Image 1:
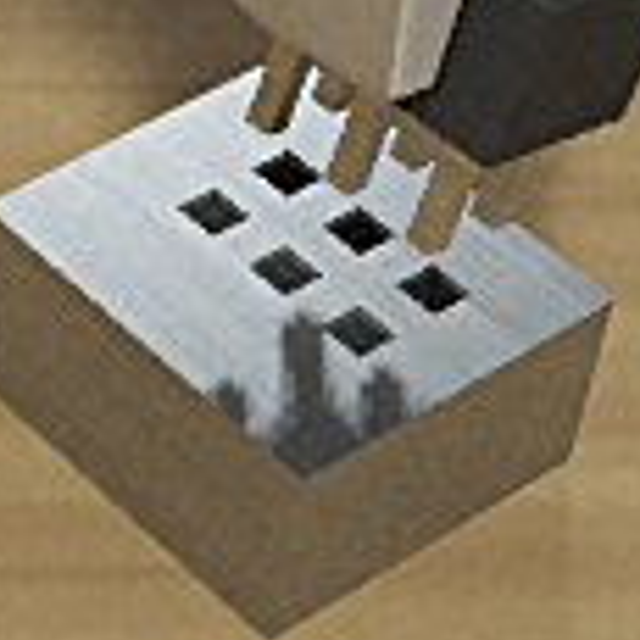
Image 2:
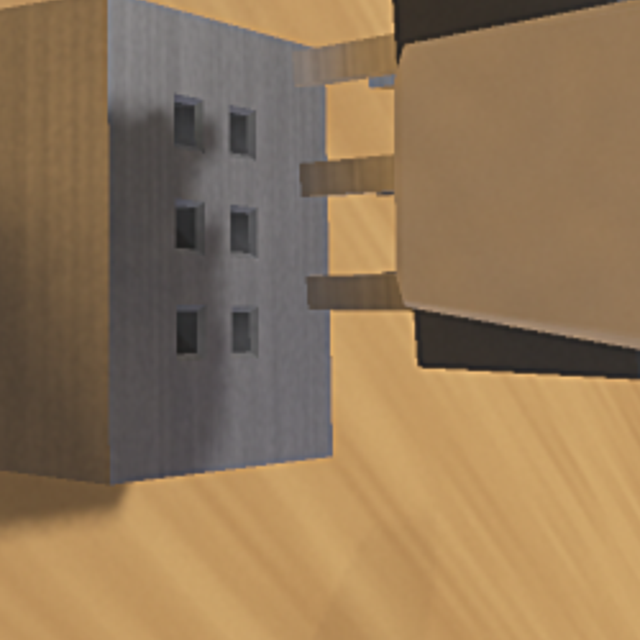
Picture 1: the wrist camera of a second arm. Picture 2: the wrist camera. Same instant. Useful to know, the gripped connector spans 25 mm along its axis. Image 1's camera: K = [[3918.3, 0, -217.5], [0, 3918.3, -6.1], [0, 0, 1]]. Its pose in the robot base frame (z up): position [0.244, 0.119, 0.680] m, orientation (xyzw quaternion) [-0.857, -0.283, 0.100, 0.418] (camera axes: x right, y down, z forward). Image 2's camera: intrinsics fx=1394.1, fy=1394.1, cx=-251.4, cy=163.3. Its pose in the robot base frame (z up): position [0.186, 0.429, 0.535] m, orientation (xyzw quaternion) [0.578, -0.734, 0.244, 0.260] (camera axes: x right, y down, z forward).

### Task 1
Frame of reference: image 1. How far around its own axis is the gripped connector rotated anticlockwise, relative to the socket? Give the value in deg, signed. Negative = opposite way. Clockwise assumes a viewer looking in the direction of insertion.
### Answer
3

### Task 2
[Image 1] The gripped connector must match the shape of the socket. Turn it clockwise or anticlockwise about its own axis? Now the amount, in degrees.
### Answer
3° clockwise

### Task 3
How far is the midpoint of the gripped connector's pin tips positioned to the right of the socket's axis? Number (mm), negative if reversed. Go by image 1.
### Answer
3

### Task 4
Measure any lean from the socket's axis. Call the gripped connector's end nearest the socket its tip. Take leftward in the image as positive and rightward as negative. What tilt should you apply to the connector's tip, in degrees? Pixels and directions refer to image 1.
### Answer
-8°

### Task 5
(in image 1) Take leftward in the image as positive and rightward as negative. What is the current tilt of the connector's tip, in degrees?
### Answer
8°

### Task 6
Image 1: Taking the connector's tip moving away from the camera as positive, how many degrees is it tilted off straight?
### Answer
-11°

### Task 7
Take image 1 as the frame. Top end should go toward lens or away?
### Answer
toward

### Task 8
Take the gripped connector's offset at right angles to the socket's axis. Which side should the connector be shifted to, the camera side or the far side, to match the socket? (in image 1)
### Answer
The far side, 2 mm.

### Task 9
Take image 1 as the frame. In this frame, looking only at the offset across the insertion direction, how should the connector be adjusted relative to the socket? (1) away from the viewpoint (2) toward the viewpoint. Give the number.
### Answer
1

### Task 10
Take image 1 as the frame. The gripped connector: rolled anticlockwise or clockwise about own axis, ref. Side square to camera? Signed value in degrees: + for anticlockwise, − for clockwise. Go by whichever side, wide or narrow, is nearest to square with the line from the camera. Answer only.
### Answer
-28
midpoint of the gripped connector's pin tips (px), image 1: (377, 171)
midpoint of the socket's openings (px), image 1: (322, 250)
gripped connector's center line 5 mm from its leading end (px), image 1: (399, 117)
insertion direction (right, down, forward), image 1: [-0.07, 0.77, 0.63]
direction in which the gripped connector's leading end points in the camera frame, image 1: [-0.25, 0.83, 0.49]
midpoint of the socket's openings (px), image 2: (217, 229)
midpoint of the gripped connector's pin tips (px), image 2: (349, 180)
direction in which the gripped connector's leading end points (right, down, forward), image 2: [-0.47, 0.08, 0.88]
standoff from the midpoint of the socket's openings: 11 mm
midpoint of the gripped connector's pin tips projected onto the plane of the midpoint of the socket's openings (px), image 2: (216, 186)
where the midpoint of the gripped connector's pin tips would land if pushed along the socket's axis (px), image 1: (354, 275)
